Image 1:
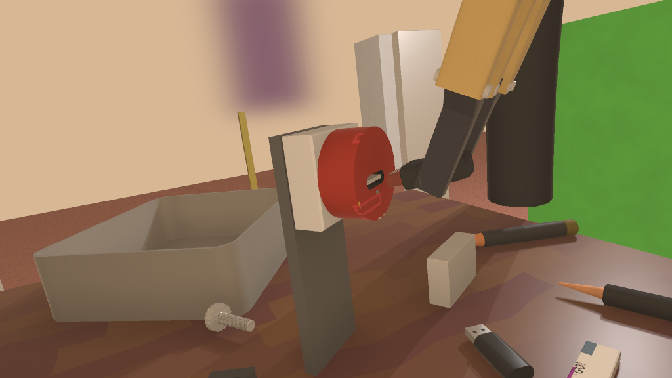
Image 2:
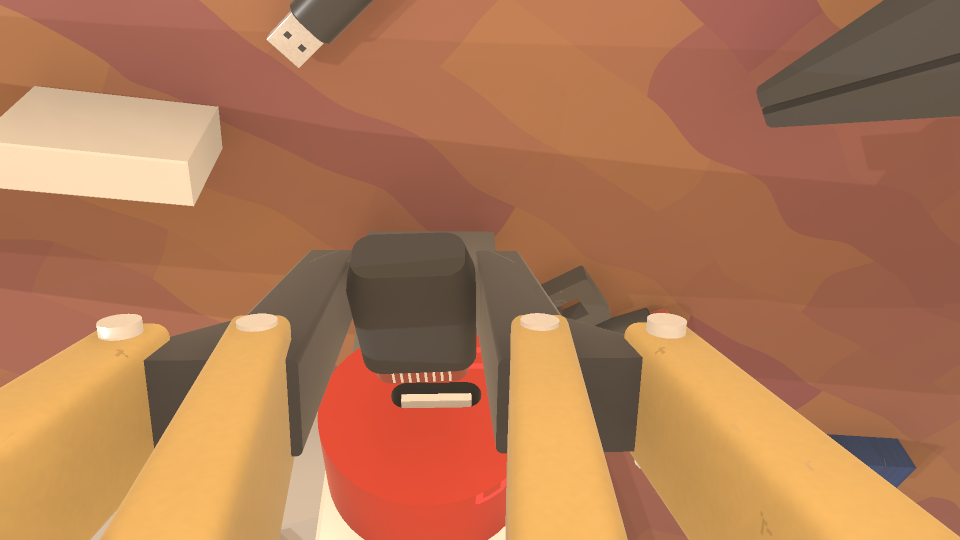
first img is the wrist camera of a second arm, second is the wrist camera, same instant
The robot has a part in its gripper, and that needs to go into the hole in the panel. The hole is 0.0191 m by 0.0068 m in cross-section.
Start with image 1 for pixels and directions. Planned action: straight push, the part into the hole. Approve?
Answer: No. Tilt the part's rear end 11° down in the image, pivoting on its tip. Shift the part 1 mm down in the image and 3 mm toward the camera. Then slide it straight in.
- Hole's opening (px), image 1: [375, 179]
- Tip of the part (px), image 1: [393, 177]
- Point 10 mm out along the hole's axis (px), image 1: [394, 179]
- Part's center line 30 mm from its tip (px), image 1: [456, 165]
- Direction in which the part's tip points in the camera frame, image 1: [-0.84, 0.16, 0.51]
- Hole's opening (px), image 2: [436, 394]
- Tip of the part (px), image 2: [422, 369]
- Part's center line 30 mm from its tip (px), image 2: [411, 276]
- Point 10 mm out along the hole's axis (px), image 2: [436, 362]
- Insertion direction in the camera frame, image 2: [-0.04, 0.78, 0.63]
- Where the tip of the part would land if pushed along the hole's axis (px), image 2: [423, 395]
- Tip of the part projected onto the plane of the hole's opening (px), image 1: [378, 177]
